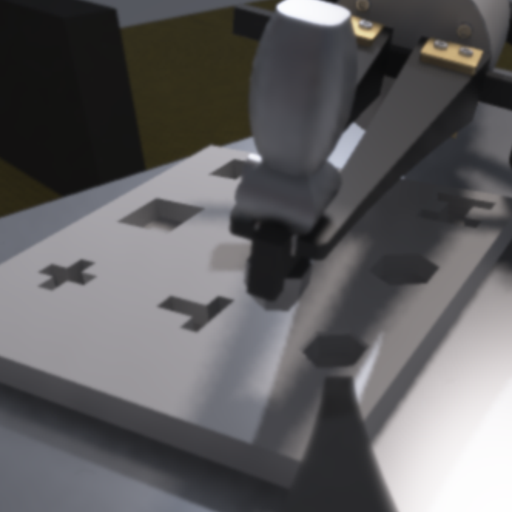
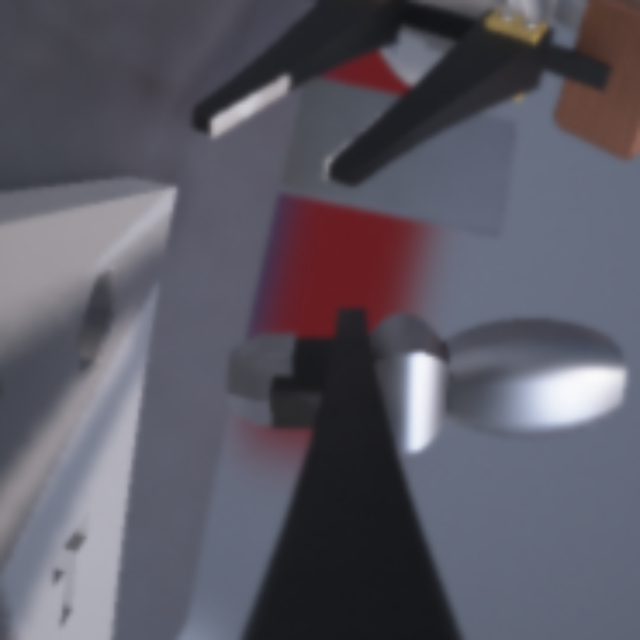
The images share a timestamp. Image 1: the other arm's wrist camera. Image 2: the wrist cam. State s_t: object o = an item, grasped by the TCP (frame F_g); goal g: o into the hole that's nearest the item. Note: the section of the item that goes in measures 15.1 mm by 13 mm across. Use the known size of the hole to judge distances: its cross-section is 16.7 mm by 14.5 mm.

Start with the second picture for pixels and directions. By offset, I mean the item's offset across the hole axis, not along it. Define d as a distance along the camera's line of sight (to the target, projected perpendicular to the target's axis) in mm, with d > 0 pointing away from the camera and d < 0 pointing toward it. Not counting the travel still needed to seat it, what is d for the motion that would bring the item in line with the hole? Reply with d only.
-14.9
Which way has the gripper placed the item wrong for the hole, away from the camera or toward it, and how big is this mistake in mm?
Away from the camera, 14.9 mm.
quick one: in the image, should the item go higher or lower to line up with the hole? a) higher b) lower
a
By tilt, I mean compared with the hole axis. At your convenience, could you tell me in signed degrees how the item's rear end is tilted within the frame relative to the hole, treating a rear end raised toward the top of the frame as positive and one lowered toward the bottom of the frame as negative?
+11°
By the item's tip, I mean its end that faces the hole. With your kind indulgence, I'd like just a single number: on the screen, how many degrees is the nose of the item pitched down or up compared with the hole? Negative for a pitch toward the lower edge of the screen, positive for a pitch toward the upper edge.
-11°
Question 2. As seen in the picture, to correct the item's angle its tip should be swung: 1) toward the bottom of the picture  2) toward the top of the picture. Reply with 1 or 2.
2
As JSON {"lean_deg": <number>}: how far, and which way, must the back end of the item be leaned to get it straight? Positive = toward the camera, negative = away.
{"lean_deg": -4}
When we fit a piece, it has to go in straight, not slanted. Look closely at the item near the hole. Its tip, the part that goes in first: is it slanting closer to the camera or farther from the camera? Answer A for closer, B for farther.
B
